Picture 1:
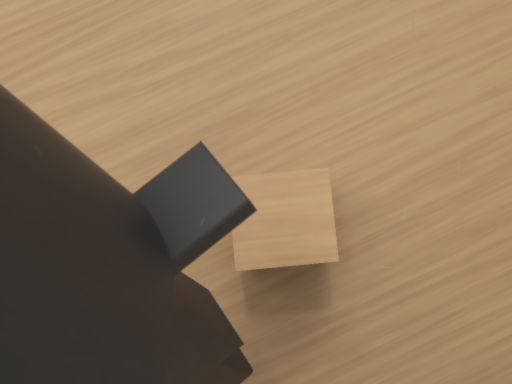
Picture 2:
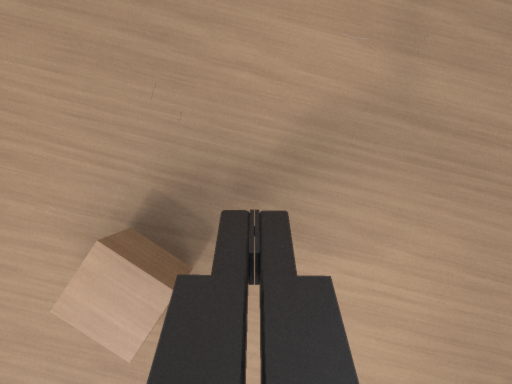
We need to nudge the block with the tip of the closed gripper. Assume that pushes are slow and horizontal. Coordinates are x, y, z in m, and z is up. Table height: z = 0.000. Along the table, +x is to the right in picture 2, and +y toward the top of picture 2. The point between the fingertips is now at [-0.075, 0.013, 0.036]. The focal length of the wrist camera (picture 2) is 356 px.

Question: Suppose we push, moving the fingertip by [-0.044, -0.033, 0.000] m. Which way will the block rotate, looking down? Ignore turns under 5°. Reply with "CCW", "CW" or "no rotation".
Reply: CW
